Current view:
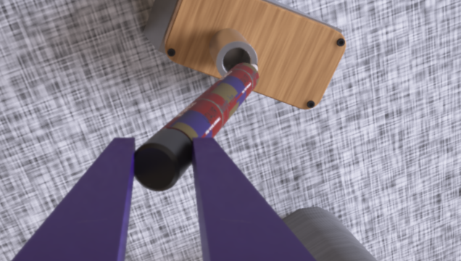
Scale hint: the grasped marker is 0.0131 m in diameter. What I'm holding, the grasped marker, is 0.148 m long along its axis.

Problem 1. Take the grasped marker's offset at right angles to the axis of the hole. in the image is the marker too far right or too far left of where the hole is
too far right
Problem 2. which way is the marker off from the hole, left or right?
right
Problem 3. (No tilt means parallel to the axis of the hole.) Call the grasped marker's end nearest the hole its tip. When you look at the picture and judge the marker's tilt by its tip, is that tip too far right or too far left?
The tip is too far right.
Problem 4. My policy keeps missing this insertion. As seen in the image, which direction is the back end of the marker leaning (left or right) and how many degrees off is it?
Left, 19.2 degrees
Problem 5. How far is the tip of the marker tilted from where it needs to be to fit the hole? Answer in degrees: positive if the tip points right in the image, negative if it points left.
+19.2°
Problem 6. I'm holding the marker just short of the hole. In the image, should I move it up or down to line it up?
down
